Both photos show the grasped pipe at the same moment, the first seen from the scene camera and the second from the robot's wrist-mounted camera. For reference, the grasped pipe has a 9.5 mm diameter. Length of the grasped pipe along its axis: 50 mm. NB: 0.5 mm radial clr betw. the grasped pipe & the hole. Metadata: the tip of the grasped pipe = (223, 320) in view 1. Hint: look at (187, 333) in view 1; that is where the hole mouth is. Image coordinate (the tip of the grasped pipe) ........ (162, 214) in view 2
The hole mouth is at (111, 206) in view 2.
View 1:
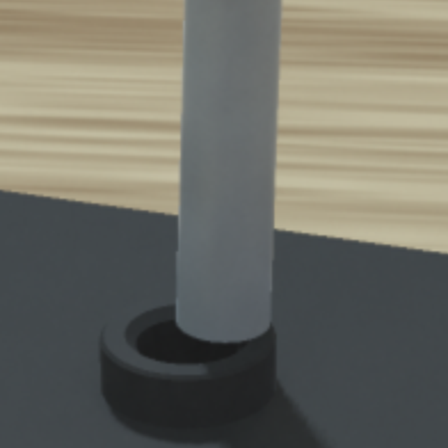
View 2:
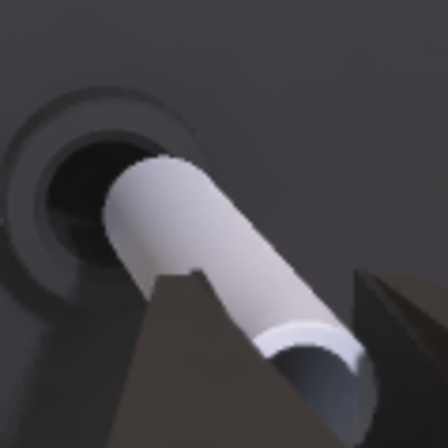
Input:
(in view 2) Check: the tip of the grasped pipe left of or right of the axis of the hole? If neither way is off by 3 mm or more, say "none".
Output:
Right
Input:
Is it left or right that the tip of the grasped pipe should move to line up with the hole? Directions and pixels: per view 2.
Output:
Left
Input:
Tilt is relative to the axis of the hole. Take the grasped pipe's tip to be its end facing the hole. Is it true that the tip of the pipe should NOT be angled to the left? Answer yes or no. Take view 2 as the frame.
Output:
yes
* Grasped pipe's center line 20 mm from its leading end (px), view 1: (228, 138)
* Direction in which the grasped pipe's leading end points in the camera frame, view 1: [-0.02, 0.90, 0.43]
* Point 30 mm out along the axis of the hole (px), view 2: (158, 302)
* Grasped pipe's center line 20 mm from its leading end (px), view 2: (209, 276)
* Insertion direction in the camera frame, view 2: [0.00, -0.15, 0.99]
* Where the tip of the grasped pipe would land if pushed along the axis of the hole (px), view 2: (161, 213)
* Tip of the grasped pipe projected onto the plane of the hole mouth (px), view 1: (223, 323)
